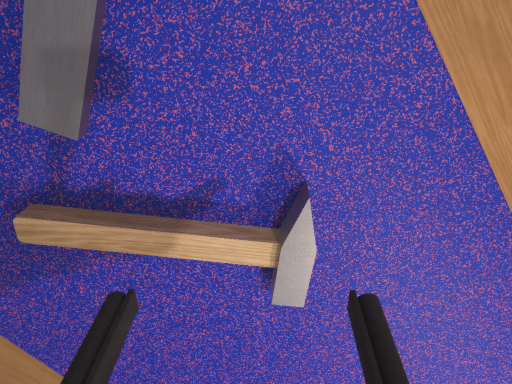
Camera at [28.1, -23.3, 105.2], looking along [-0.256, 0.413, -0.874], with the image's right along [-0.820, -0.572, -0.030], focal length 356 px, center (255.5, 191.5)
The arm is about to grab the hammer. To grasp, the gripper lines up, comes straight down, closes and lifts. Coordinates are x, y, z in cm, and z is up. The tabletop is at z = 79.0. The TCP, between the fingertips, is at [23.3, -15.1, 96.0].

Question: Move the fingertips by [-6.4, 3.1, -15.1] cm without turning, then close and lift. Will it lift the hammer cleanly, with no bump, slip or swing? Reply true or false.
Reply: false

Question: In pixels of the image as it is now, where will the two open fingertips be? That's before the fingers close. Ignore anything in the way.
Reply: [252, 215] and [345, 215]

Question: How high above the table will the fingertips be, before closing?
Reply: 1.9 cm

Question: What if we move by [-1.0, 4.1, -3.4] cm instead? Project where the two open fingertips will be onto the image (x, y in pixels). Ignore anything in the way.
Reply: [141, 304] and [292, 305]

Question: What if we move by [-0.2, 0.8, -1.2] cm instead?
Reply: [142, 290] and [331, 291]

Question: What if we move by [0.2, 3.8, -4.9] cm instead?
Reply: [131, 269] and [275, 270]

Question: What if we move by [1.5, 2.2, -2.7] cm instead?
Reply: [105, 266] and [275, 266]

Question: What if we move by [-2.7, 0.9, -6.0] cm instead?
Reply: [210, 246] and [351, 246]

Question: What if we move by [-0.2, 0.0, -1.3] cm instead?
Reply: [151, 275] and [344, 276]

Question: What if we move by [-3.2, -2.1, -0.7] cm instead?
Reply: [245, 289] and [449, 290]

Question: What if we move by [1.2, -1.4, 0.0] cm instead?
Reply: [124, 257] and [351, 257]
